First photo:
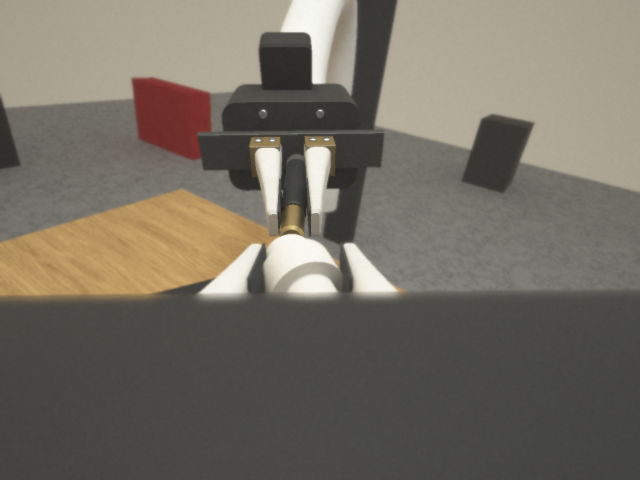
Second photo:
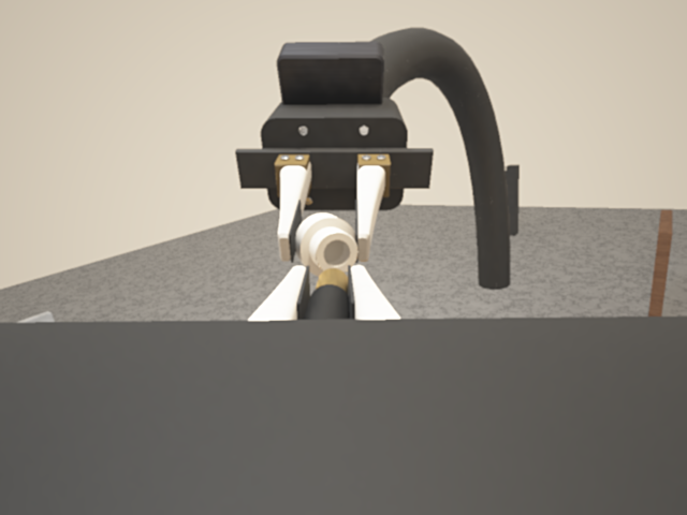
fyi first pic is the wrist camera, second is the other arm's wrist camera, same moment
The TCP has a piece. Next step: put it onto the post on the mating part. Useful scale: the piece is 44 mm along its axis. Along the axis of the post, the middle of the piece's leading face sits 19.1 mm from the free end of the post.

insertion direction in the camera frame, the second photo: [-0.03, 0.25, -0.97]
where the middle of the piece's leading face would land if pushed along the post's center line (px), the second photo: (334, 267)
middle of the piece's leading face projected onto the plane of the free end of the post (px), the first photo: (290, 226)
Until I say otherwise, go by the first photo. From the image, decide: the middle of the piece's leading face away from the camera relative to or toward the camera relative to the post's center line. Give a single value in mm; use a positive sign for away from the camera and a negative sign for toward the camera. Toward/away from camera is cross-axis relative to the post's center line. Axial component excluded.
-5
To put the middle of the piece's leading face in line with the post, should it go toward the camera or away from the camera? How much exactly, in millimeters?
away, 5 mm
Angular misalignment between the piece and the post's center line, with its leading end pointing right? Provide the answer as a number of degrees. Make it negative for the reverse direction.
-19
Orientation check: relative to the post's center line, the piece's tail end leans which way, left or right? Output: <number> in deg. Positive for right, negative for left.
19
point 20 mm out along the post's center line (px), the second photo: (336, 265)
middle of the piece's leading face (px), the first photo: (287, 254)
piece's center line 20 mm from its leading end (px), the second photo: (323, 243)
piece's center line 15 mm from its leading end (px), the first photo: (301, 280)
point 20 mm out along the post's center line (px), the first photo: (289, 267)
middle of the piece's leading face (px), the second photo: (337, 253)
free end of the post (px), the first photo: (291, 237)
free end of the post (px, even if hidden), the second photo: (333, 281)
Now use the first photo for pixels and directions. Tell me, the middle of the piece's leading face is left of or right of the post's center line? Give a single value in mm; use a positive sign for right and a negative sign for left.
-1
